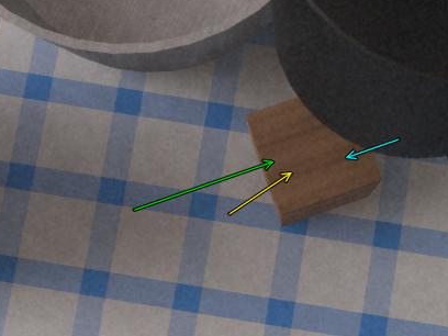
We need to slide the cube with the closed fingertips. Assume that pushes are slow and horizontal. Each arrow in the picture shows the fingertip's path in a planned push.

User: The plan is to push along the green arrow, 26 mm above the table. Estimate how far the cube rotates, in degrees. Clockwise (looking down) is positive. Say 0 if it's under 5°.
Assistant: 0
